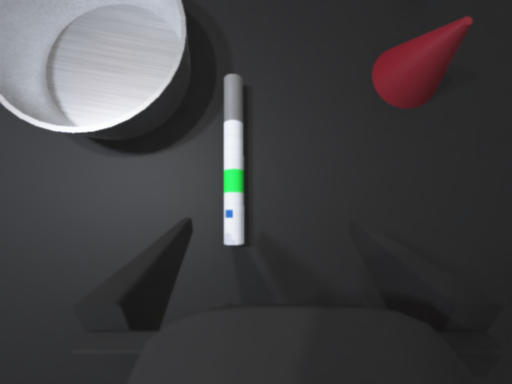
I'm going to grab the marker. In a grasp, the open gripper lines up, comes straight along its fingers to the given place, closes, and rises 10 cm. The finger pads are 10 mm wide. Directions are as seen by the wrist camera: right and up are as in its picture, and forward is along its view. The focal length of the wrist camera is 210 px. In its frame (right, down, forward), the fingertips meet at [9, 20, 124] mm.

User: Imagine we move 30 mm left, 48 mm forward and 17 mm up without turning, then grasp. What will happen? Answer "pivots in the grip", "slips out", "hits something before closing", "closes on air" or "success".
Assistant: success

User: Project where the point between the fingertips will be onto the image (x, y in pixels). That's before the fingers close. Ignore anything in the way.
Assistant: [230, 195]

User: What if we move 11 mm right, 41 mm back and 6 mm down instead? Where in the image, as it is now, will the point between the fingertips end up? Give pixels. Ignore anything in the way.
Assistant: [305, 256]

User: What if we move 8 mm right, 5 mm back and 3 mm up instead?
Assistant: [286, 220]

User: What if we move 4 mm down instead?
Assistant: [271, 231]

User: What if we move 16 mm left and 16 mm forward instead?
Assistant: [245, 221]
